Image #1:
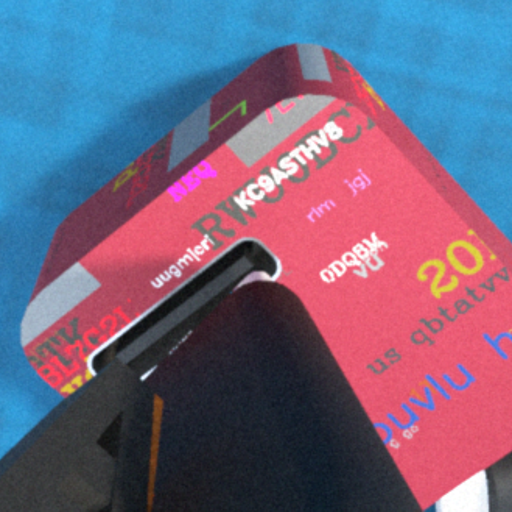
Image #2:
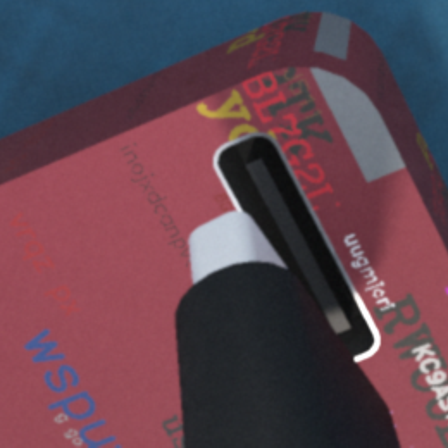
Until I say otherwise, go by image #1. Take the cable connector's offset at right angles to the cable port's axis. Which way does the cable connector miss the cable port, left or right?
right
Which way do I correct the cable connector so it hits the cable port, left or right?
left
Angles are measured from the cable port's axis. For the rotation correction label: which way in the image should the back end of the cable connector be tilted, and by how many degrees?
Left, 5.4°
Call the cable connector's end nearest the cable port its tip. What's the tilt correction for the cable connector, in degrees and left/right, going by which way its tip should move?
5.4° right
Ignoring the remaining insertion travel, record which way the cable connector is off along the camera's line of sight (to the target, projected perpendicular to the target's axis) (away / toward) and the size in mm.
Away, 1 mm
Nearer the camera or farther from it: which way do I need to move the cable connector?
Nearer the camera.
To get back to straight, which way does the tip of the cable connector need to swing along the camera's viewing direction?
Toward the camera
